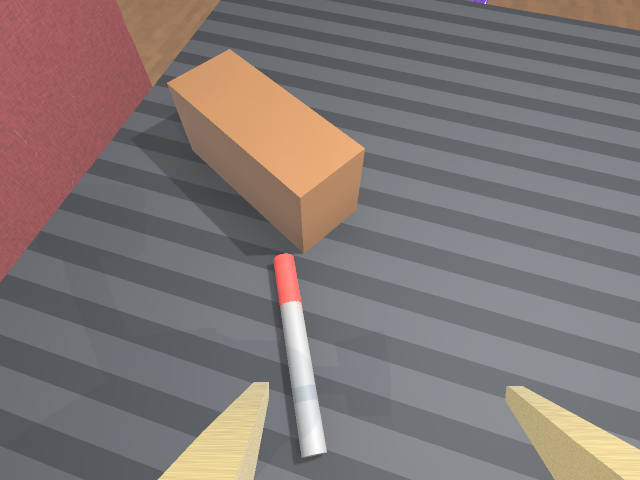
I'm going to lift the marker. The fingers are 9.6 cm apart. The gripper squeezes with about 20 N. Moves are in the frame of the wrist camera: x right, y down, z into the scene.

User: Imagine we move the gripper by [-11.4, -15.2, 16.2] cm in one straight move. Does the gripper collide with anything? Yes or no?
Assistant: Yes

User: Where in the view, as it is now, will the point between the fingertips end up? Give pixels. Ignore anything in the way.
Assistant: [212, 126]
